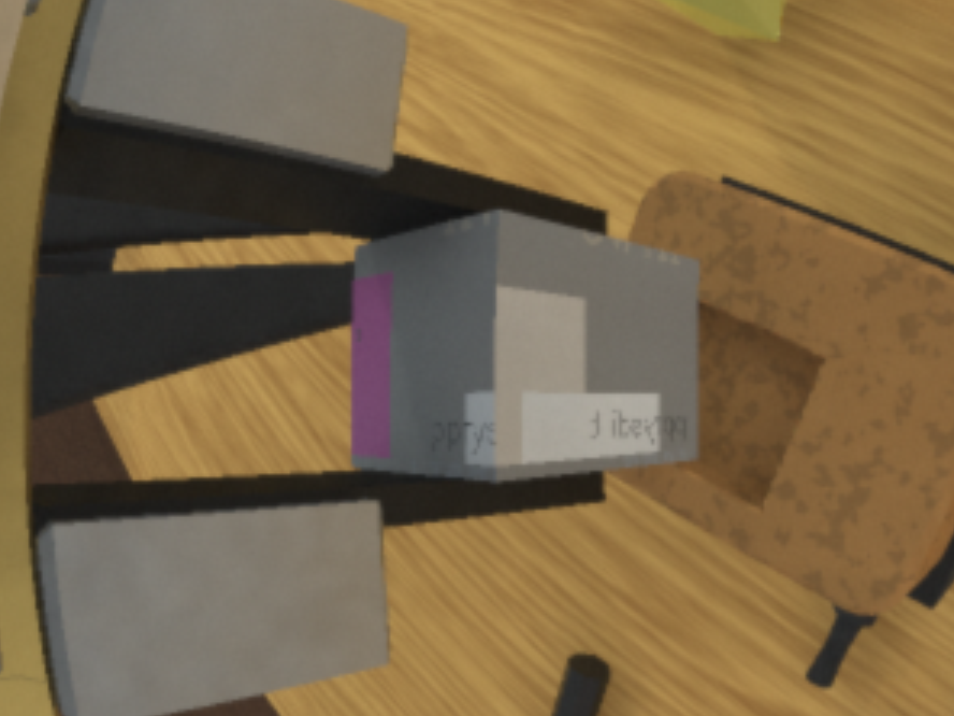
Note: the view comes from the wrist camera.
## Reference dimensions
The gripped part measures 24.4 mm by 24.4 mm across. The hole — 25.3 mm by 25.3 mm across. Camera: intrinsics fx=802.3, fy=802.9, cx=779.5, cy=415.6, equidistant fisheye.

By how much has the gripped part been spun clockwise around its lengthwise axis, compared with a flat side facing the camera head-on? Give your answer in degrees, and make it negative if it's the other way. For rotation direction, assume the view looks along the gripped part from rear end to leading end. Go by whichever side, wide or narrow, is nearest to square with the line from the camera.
-4
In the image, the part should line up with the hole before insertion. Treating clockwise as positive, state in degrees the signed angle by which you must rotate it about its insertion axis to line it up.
+25°
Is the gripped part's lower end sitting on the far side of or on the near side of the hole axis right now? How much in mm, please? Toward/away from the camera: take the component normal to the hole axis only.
Far side, 3 mm
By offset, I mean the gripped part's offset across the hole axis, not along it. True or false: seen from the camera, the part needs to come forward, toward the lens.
True
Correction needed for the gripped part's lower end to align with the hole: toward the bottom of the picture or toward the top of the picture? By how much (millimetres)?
Down, 6 mm
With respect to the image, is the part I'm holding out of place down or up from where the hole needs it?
up
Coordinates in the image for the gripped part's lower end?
(620, 362)
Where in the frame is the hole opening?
(721, 400)
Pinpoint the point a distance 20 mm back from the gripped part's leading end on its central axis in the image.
(508, 355)
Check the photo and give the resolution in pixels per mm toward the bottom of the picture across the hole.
6.5
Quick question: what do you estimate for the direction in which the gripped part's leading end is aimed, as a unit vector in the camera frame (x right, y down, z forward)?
[0.46, -0.02, 0.89]
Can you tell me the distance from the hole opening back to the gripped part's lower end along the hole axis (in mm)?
24 mm
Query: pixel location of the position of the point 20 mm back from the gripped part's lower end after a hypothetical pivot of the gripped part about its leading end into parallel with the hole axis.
(518, 359)
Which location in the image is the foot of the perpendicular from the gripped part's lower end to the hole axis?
(636, 405)
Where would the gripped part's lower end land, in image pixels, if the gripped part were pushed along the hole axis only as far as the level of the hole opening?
(706, 364)
